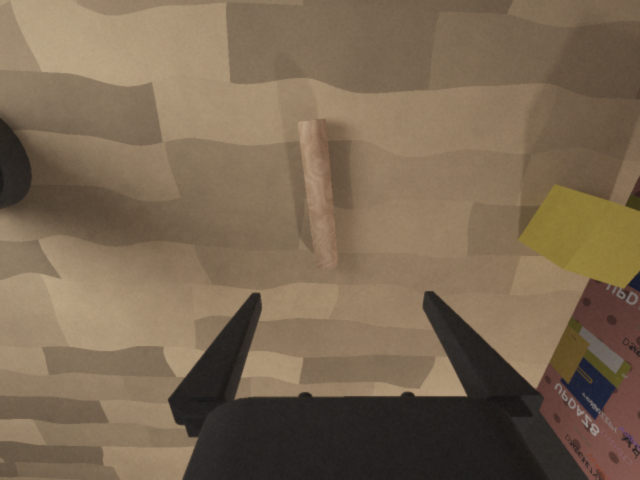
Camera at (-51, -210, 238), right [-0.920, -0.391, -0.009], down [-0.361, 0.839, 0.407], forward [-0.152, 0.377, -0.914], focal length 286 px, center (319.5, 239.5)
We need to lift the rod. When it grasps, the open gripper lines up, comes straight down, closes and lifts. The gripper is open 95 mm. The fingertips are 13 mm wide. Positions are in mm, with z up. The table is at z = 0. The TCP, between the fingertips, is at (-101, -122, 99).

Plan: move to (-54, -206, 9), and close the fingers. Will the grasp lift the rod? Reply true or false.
true
